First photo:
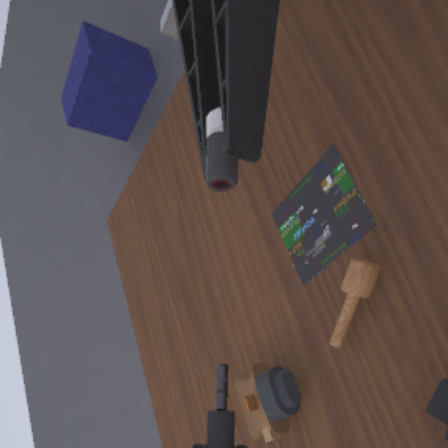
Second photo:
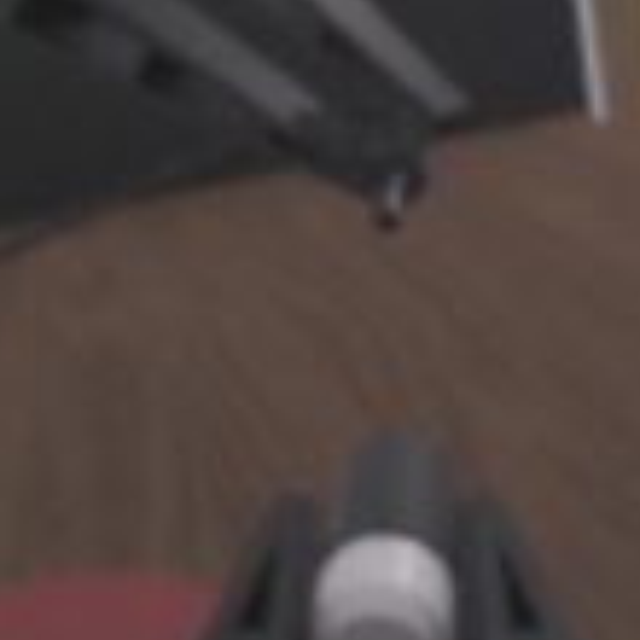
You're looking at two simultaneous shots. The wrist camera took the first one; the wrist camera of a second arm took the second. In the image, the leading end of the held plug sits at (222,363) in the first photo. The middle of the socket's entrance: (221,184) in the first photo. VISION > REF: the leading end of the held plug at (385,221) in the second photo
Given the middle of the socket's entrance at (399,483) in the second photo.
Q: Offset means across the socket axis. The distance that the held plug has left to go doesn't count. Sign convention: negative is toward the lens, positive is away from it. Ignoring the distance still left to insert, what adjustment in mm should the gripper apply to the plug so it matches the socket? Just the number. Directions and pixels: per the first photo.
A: 5.7
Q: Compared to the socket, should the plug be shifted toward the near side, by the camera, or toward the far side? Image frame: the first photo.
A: Toward the far side, 5.7 mm.
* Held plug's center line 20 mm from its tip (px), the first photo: (220,431)
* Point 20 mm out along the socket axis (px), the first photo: (220,244)
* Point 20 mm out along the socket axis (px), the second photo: (412,379)
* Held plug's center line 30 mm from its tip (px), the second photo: (399,141)
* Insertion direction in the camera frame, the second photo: [-0.06, 0.32, -0.95]
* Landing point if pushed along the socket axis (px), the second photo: (336,463)
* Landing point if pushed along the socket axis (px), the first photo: (224,175)
